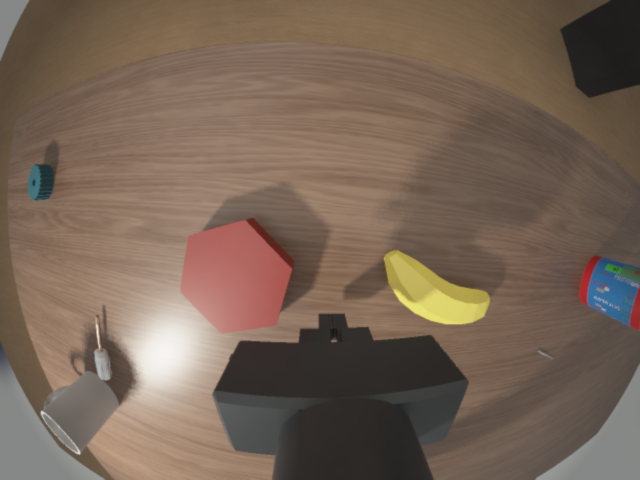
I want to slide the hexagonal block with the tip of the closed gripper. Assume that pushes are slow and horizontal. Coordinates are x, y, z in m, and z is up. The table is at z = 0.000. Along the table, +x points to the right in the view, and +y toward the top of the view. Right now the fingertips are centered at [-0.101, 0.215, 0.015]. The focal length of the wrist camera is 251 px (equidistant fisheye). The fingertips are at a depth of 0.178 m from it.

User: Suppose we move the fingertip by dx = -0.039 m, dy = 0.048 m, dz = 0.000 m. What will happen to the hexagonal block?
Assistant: It slides, and turns counterclockwise by about 25° (seen from above).

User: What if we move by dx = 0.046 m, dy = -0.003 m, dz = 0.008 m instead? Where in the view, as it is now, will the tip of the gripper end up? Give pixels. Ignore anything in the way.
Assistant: [394, 325]

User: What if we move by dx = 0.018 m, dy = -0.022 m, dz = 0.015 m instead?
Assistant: [356, 353]

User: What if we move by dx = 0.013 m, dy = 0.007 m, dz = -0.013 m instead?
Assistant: [347, 302]

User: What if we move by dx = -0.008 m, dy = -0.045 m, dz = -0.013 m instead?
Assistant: [320, 357]

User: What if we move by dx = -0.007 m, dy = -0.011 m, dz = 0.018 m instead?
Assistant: [322, 344]

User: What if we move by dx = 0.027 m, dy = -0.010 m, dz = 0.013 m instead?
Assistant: [370, 338]
